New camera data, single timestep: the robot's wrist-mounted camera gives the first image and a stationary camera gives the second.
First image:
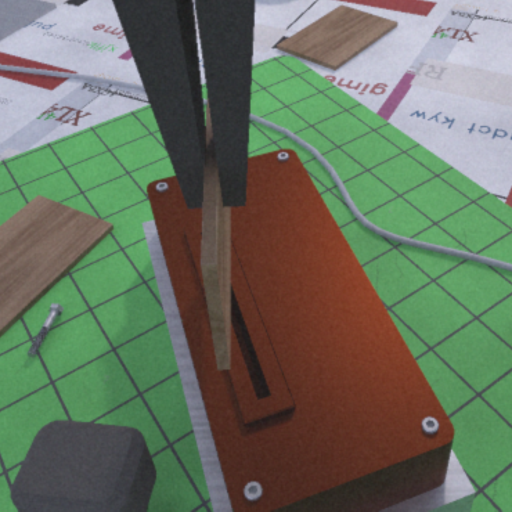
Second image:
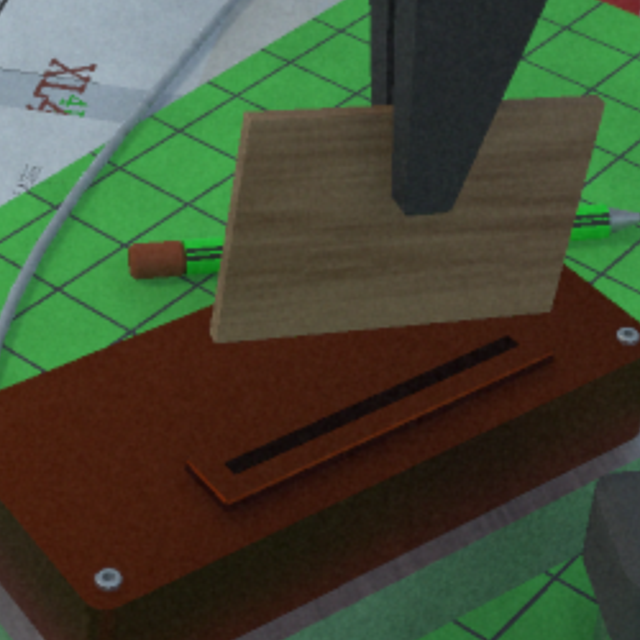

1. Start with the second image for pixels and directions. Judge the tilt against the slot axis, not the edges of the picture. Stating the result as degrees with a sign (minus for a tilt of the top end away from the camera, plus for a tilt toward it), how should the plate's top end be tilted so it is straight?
+5.7°

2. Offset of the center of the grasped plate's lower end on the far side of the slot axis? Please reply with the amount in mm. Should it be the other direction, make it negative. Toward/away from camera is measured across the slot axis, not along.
+0.1

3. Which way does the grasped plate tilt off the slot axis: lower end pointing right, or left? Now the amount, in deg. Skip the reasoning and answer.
5.2° left

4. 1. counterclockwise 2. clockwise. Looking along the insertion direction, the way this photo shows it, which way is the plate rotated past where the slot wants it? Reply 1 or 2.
2

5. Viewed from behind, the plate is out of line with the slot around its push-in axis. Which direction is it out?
Clockwise
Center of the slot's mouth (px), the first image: [231, 304]
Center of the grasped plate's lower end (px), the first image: [224, 261]
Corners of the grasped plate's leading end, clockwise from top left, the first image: [220, 175], [230, 175], [230, 369], [217, 370]
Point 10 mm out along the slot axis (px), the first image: [227, 281]
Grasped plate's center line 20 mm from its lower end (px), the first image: [219, 214]
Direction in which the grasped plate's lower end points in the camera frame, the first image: [-0.02, 0.68, 0.73]
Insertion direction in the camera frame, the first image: [0.04, 0.76, 0.64]
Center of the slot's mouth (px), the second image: [377, 401]
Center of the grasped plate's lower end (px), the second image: [385, 323]
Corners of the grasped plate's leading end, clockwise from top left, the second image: [209, 334], [542, 303], [550, 312], [215, 344]
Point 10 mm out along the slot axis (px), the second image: [381, 359]
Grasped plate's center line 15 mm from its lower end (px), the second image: [400, 251]
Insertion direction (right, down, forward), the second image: [-0.05, 0.79, 0.61]
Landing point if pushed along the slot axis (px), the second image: [377, 401]
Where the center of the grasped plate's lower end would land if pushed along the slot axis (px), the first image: [232, 304]
